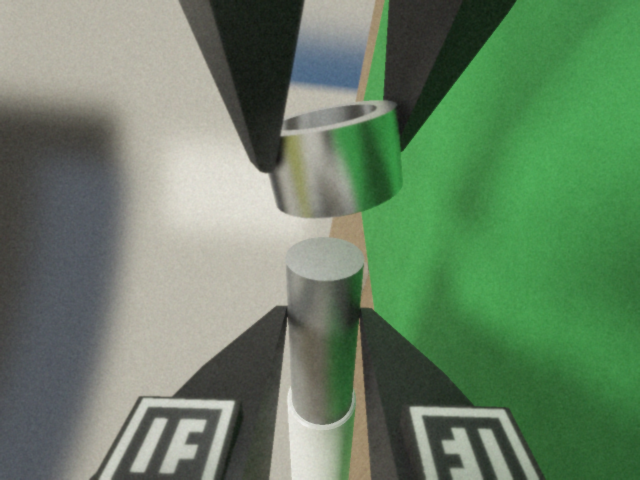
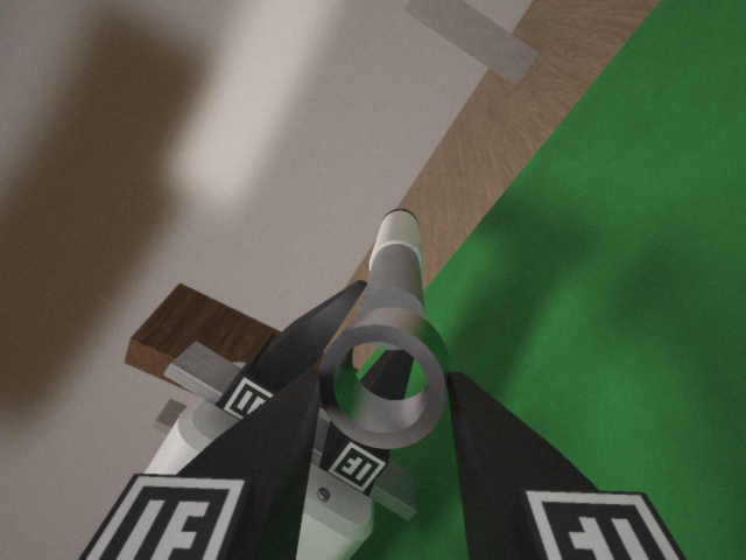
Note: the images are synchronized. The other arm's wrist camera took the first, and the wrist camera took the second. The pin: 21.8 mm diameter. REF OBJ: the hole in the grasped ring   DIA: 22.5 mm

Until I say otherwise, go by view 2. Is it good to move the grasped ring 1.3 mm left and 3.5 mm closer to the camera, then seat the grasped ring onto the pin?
No. Tilt the grasped ring's back end 8.3° right and 7.7° farther from the camera, pivoting on its leading end. Then make that move, and slide it straight on.
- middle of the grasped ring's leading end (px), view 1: (337, 190)
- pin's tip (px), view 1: (324, 256)
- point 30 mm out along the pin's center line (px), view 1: (326, 149)
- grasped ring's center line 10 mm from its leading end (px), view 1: (331, 150)
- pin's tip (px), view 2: (391, 319)
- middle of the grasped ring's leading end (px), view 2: (392, 361)
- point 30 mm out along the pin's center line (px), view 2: (386, 367)
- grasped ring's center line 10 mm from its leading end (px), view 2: (385, 375)
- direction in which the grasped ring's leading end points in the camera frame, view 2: [0.22, -0.16, 0.96]
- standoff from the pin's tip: 20.6 mm
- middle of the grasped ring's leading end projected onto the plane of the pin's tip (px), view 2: (394, 329)
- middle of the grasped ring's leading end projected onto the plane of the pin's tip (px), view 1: (335, 261)

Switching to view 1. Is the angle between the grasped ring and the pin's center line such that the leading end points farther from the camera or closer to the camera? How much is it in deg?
2.2° closer

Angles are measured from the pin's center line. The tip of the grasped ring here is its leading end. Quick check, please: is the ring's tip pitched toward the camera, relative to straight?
Yes

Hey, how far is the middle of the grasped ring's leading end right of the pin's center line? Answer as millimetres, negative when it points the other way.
2.9

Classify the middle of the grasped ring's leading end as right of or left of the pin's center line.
right
